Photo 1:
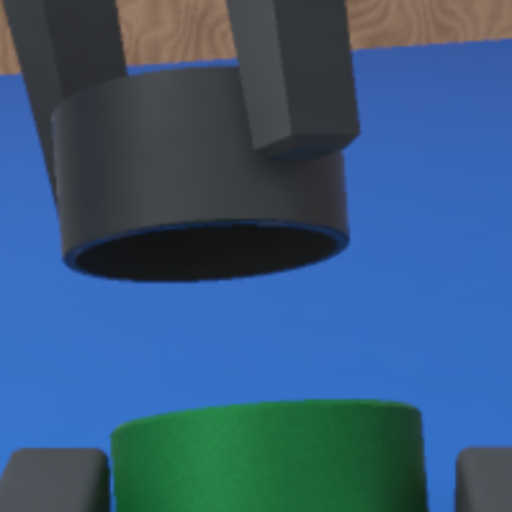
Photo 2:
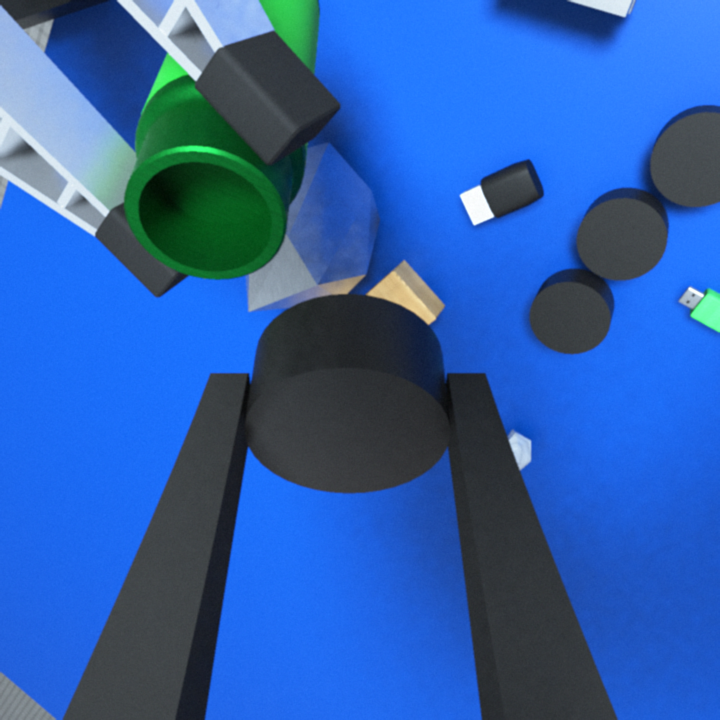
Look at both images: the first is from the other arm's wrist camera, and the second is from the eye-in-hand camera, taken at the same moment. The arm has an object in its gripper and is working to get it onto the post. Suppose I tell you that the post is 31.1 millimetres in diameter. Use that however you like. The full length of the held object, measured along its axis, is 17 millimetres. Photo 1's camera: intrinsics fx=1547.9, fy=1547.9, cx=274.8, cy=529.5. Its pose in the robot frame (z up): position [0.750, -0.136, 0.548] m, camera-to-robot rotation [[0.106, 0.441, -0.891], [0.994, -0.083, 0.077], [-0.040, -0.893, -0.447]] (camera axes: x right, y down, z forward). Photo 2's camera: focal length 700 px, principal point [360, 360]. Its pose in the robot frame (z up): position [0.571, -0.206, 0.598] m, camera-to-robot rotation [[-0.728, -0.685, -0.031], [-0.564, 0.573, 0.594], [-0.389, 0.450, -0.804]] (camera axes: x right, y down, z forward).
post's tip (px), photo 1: [265, 419]
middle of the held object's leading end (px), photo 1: [206, 255]
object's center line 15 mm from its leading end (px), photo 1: [197, 131]
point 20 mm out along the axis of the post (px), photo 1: [251, 221]
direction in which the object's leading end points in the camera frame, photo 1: [0.07, 1.00, -0.03]
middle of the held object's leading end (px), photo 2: [349, 363]
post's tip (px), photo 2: [205, 220]
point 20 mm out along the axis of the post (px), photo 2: [188, 289]
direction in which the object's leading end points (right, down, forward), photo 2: [0.01, -0.73, 0.69]
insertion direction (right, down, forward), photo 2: [0.00, -0.73, 0.68]
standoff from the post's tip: 23.7 mm
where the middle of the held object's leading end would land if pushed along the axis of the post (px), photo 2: [350, 279]
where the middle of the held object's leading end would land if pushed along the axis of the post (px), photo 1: [220, 451]

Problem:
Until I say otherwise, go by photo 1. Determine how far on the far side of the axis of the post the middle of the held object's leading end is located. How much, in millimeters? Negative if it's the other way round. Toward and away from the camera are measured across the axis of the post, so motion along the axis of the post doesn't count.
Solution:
31.1

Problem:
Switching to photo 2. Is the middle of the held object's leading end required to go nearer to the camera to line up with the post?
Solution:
yes

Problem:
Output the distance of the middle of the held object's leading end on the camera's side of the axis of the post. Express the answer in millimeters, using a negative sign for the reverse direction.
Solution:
-9.8
